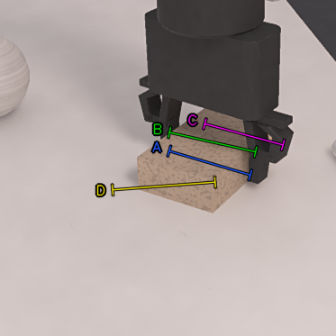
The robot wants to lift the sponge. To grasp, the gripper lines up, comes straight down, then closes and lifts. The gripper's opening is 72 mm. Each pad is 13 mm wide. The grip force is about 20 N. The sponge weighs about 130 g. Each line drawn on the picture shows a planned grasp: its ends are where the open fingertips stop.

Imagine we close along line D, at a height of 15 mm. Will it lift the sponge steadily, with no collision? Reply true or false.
false
